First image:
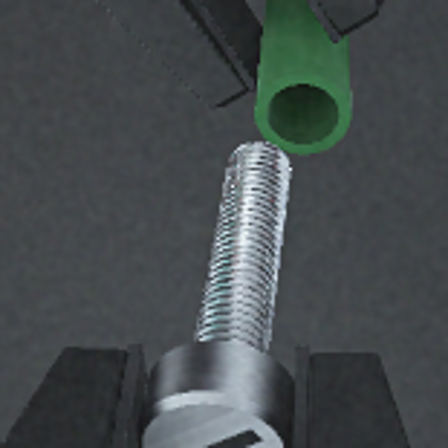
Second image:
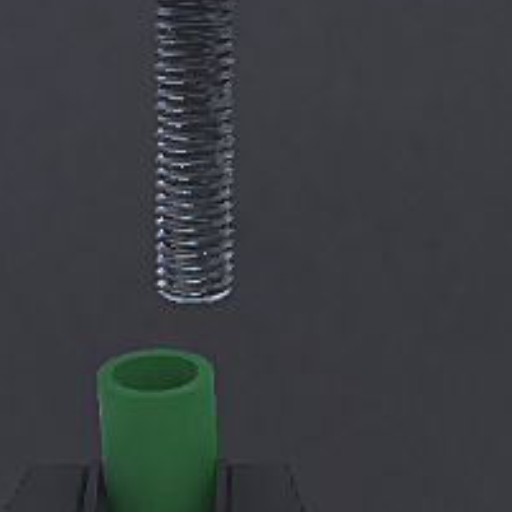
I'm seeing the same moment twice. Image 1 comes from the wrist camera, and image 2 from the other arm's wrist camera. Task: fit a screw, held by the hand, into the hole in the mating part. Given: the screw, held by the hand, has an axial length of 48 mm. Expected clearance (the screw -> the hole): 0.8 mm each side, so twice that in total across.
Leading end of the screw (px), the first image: (260, 165)
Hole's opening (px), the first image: (302, 114)
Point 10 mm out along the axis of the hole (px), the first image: (301, 157)
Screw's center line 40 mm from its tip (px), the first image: (223, 394)
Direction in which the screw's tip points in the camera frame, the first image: [0.07, -0.43, 0.90]
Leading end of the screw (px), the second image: (194, 290)
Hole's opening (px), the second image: (155, 372)
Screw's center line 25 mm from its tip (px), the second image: (194, 51)
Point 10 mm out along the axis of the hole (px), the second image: (150, 286)
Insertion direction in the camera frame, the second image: [0.03, 0.98, 0.19]
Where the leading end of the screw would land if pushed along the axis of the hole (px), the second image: (198, 379)
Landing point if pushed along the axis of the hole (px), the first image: (264, 120)
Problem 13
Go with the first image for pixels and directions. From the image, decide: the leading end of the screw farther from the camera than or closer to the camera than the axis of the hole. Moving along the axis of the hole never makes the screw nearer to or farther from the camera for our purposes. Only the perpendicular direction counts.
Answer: Farther
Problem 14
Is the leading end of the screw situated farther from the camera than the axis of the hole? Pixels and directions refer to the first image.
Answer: Yes
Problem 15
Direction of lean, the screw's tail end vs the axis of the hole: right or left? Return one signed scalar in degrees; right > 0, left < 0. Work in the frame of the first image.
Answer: -2.5
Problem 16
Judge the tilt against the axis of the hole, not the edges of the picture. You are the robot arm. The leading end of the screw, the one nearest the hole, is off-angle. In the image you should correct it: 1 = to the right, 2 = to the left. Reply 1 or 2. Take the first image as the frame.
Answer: 2
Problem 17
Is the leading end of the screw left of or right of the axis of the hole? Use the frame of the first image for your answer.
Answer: Left
